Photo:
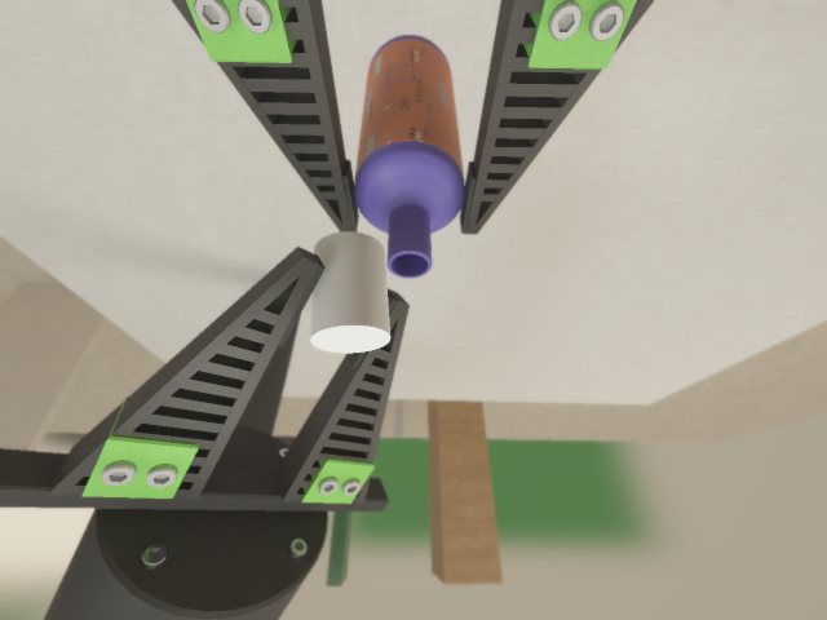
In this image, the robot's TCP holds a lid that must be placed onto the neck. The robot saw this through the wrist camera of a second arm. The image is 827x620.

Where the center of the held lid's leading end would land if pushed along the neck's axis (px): (350, 245)
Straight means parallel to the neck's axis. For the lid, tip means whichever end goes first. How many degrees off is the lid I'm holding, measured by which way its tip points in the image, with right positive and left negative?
-5.5°
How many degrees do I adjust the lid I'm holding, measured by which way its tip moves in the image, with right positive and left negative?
5.5°
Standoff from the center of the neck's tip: 2.5 mm
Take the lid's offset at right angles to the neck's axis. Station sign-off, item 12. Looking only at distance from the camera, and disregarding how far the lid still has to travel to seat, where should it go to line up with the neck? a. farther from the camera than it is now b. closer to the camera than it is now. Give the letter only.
a
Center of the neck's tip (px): (409, 265)
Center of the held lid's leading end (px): (349, 252)
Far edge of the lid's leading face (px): (351, 271)
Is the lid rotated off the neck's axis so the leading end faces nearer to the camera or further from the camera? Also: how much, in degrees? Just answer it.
Nearer, 4.6°
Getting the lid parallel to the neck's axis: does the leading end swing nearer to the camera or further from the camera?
Further
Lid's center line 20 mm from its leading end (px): (351, 321)
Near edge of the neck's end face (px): (412, 251)
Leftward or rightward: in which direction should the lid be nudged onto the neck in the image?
Rightward
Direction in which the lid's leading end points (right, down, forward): [-0.09, -0.90, 0.42]
